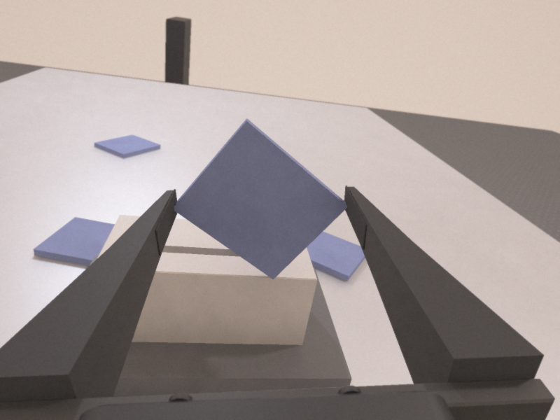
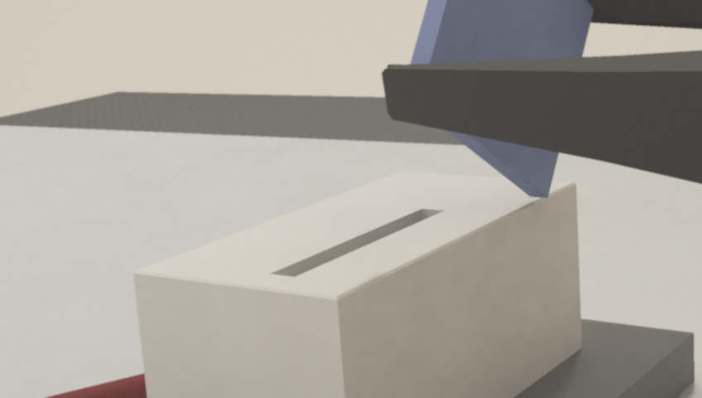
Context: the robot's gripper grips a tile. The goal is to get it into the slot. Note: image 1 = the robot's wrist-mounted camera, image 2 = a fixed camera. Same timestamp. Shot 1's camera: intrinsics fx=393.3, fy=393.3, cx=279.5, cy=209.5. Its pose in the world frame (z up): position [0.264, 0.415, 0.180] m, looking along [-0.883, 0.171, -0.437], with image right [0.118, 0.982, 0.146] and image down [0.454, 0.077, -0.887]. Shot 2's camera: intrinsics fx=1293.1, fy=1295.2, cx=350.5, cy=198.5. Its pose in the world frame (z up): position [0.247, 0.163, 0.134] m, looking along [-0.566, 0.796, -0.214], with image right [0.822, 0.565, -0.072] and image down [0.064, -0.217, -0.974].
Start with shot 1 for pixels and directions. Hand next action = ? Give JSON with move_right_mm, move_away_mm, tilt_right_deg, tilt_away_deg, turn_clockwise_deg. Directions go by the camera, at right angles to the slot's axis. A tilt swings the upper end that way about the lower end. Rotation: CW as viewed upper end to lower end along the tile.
{"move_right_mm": -21.1, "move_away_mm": 20.0, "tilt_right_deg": -33, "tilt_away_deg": 2, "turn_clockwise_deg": -4}
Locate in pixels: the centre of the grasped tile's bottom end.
[225, 243]
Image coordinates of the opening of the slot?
[182, 249]
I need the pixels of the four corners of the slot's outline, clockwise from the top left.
[123, 242], [240, 249], [241, 256], [120, 249]
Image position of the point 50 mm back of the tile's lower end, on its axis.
[295, 169]
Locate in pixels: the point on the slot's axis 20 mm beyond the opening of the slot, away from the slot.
[184, 217]
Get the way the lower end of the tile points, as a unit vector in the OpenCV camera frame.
[-0.66, 0.69, 0.29]
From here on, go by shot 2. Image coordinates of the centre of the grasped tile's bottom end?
[479, 150]
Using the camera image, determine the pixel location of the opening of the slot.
[364, 239]
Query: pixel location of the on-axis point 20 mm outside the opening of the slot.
[357, 154]
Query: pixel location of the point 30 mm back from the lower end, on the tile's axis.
[509, 34]
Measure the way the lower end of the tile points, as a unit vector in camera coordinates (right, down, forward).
[-0.26, 0.93, -0.25]
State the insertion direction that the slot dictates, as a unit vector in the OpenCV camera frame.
[0.07, 0.97, 0.21]
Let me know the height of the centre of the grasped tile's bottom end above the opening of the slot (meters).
0.0177 m
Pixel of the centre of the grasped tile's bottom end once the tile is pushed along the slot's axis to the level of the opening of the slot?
[483, 224]
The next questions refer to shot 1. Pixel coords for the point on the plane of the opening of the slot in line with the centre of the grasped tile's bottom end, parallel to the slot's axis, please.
[222, 273]
